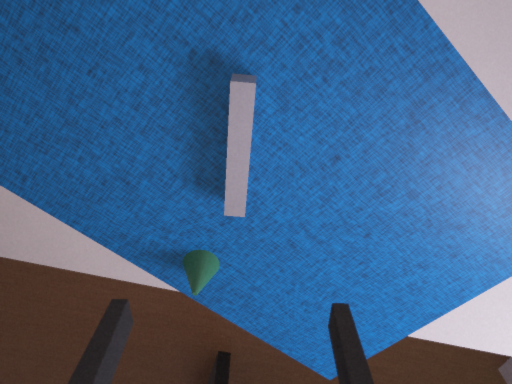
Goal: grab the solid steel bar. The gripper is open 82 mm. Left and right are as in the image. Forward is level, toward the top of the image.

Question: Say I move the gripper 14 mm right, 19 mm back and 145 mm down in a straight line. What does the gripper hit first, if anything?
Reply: Nothing
